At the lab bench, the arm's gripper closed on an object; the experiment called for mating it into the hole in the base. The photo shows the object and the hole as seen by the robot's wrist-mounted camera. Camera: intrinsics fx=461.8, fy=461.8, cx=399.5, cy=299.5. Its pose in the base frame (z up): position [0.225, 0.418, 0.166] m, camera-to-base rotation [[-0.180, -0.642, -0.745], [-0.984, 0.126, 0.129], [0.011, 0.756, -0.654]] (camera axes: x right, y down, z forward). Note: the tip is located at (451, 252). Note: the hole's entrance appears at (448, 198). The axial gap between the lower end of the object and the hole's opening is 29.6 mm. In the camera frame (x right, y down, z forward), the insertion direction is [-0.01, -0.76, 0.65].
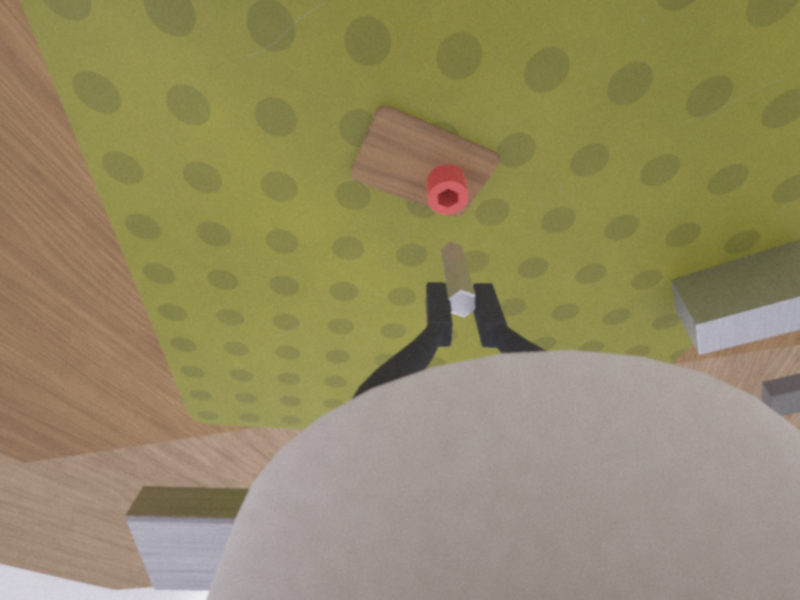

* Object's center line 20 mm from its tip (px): (456, 275)
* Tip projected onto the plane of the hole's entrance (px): (445, 202)
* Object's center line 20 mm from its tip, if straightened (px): (456, 294)
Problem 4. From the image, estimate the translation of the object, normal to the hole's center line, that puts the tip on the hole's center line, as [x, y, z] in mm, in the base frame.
[1.7, -1.1, 0.0]
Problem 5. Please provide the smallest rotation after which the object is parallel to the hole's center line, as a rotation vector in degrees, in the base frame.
[-2, -21, 0]
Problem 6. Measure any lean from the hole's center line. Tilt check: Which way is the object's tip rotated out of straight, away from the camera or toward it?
The tip is rotated 21° away from the camera.
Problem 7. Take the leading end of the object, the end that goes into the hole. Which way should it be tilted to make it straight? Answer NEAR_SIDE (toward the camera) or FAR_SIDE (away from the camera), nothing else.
NEAR_SIDE
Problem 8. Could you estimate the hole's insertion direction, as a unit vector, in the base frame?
[0.00, 0.00, -1.00]
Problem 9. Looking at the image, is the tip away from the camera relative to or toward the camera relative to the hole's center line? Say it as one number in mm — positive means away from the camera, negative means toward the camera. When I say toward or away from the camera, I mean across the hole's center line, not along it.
+2
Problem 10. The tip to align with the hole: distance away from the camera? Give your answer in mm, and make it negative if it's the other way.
-2
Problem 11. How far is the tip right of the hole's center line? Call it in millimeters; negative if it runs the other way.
-1
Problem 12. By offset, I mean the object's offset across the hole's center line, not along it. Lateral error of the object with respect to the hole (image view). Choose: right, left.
Left
